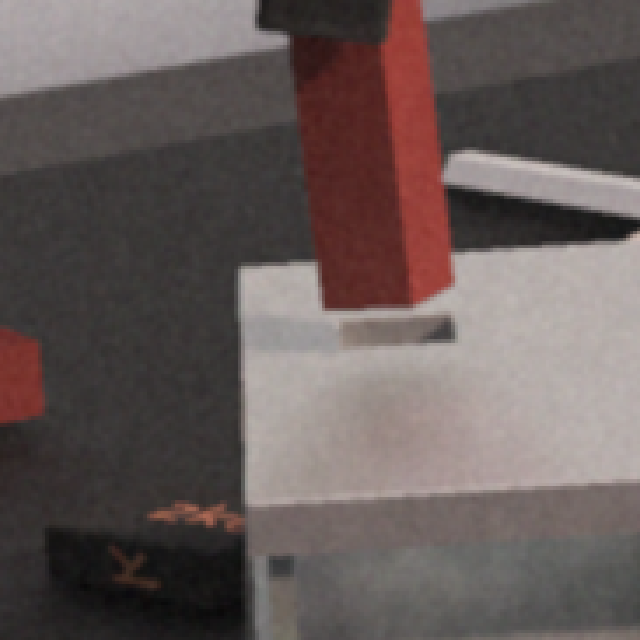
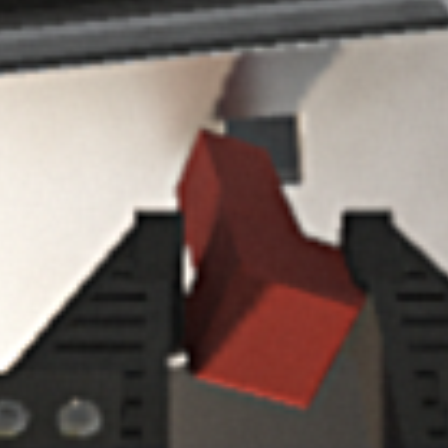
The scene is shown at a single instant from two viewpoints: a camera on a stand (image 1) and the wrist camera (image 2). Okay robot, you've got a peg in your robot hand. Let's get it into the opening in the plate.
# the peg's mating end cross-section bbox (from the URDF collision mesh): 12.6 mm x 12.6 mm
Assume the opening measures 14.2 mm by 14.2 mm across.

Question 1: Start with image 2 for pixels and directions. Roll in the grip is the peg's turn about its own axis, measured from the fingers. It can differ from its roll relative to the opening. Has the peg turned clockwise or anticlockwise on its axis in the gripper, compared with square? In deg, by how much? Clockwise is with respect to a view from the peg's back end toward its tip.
clockwise, 22°

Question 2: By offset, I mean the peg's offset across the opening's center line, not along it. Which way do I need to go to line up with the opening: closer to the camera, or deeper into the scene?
Deeper into the scene.

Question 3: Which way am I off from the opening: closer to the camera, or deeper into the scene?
Closer to the camera.

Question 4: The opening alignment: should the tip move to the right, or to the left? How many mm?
right, 8.4 mm

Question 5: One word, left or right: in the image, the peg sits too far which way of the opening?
left

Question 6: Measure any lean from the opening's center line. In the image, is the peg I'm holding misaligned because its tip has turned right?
No

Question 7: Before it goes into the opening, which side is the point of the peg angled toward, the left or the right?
It's angled toward the left.

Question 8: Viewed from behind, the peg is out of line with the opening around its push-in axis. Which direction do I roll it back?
Counterclockwise

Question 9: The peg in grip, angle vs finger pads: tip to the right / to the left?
left

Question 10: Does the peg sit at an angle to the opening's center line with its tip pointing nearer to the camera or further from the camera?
further

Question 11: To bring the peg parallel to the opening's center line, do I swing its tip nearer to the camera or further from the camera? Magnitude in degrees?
nearer, 3°
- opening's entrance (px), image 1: (397, 330)
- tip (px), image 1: (389, 299)
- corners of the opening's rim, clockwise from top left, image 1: (340, 321), (451, 313), (456, 340), (343, 348)
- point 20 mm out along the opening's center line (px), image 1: (389, 177)
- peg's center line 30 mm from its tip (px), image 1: (360, 63)
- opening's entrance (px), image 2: (264, 153)
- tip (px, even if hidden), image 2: (219, 168)
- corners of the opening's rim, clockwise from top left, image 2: (222, 121), (302, 113), (304, 184), (227, 192)
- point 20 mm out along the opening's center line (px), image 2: (278, 206)
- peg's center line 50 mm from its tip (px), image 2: (267, 311)
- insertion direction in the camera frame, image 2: [-0.04, -0.54, 0.84]
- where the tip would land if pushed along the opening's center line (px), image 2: (216, 153)
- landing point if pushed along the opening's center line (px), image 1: (391, 348)
